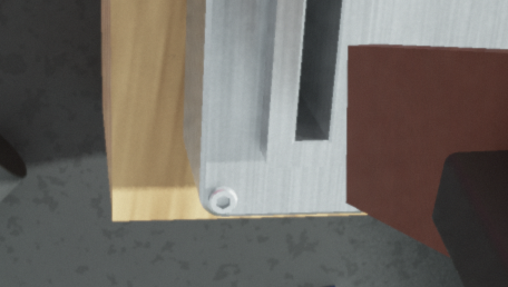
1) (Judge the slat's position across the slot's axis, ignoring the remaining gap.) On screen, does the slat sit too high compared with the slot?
No
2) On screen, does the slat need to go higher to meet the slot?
Yes
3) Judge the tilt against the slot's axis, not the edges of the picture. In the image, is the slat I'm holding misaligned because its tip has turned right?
No
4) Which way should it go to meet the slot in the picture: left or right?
Left
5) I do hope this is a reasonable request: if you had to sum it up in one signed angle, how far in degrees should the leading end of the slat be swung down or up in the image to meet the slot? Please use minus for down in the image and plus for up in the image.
+15°
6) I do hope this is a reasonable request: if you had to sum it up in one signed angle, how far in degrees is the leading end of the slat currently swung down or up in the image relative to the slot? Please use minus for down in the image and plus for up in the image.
-15°
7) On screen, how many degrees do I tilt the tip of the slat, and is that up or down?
15°, up
